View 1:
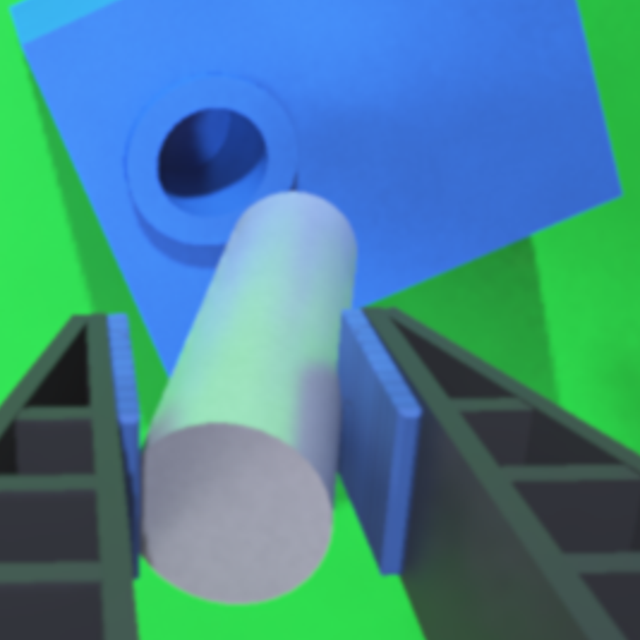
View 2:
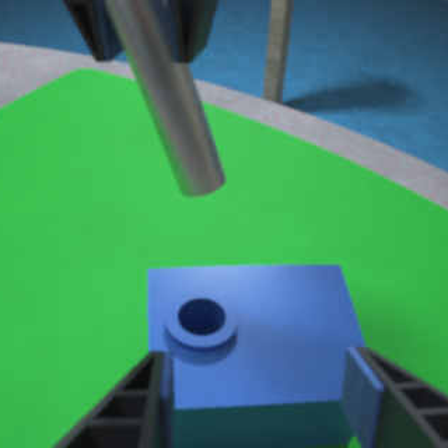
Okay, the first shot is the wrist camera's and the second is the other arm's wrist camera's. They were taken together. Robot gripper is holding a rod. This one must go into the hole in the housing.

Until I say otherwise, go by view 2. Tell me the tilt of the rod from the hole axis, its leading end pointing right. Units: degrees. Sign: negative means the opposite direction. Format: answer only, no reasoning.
18

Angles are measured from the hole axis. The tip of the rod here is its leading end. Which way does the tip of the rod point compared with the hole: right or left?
Right

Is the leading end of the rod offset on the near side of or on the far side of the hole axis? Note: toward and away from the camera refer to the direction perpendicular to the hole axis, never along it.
Far side

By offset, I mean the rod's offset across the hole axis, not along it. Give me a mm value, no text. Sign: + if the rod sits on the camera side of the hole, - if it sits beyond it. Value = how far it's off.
-5.2

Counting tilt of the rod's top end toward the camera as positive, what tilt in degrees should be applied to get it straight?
7°

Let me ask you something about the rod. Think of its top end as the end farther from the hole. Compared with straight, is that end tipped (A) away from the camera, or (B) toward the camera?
A

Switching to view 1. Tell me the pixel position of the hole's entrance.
(212, 163)

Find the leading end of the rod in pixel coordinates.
(292, 253)

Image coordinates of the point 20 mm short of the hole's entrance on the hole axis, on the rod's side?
(240, 200)

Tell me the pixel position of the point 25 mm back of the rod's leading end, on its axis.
(271, 333)

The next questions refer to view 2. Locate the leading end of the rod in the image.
(203, 184)

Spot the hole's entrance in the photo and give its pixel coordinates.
(201, 316)

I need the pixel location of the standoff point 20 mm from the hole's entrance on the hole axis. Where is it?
(203, 279)

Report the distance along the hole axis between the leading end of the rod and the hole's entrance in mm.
56.0 mm

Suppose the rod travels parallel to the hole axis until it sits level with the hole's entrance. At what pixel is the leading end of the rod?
(199, 305)

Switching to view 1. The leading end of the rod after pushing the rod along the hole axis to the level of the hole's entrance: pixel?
(197, 134)

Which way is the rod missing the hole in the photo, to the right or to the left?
It's missing it to the left.

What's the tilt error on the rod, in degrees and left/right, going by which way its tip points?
19° right

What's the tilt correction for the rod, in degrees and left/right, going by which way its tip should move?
19° left
